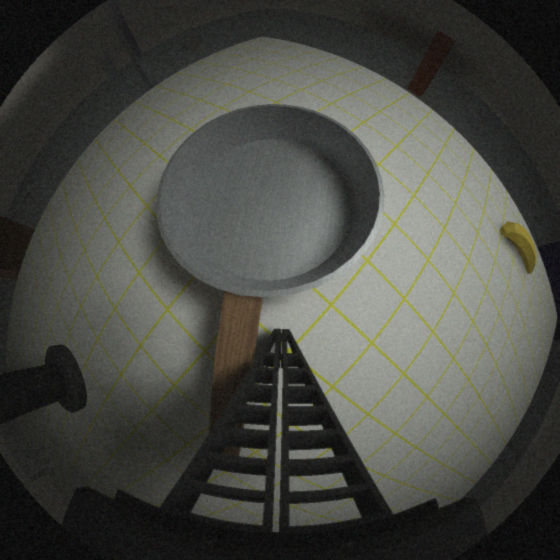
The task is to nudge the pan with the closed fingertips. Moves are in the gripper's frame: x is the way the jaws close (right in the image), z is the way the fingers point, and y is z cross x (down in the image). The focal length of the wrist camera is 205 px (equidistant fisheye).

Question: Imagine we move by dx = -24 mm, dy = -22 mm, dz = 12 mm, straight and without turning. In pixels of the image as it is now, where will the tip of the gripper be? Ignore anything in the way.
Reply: (248, 295)

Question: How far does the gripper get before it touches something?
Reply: About 6 mm

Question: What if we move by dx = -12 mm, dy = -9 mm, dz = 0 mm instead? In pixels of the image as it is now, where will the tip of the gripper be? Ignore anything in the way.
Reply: (263, 320)

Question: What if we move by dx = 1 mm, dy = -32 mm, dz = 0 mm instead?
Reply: (284, 291)
